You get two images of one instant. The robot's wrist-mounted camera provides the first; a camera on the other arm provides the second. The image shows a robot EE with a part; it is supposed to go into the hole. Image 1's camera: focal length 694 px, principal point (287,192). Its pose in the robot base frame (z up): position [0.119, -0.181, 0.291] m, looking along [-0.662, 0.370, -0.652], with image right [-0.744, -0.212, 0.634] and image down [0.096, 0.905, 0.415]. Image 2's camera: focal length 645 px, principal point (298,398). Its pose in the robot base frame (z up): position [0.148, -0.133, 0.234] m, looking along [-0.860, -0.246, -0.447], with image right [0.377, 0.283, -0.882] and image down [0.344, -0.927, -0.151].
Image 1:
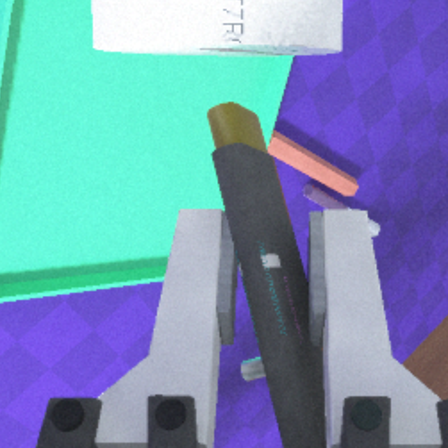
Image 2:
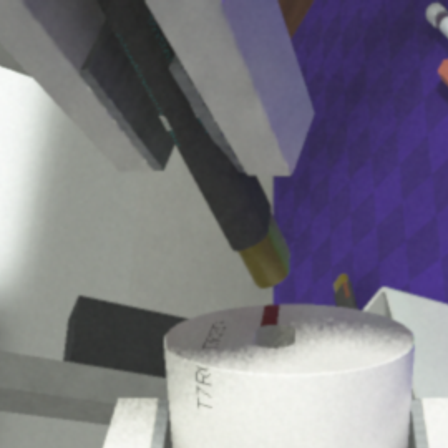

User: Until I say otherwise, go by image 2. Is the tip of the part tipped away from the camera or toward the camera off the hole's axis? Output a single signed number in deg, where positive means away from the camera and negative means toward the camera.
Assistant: 14
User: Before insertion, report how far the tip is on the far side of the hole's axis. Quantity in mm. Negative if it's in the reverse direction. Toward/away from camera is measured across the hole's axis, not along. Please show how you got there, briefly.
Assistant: Image 2: tip at (274,269), hole at (274,335)
Image 1: tip at (232,114), hole at (227,50)
Let g be the gap along the axis, d the offset away from image 2's camera, and s the offset to the right in image 2
s ≈ 0.1 mm
In image 2 it looks 12.4 mm out along the axis: 0.96 g + 0.28 d = 12.4
In image 1 it looks 1.0 mm across the axis (right is positive): 0.54 d - 0.84 s = 1.0
Solving: g = 12.3 mm, d = 2.0 mm
So: 2.0
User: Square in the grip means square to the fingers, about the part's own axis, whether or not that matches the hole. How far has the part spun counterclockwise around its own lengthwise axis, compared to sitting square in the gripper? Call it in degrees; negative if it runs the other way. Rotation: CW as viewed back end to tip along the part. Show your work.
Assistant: Across its tip, its midline runs from (258,275) to (289,262)
Square in the fingers, that would run from (260,271) to (288,266)
So it's rolled about 25° counterclockwise
So: 25
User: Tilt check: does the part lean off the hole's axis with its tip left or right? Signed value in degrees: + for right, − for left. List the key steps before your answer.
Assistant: Tip at (274,269)
30 mm back along its center line: (193,112)
If it were straight, that would be at (271,90)
The difference has a component of 76.3 px left
At about 6.1 px/mm, that's 76.3 / 6.1 = 12.5 mm
Its back end leans asin(12.5 / 30) = 25° that way, so its tip points right
So: 25
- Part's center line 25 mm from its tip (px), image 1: (263,234)
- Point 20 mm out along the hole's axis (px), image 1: (227,154)
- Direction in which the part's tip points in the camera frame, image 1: [-0.25, -0.93, 0.26]
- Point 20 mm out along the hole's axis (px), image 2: (273,227)
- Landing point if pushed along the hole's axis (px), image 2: (275,332)
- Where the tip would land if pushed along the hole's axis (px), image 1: (232,50)
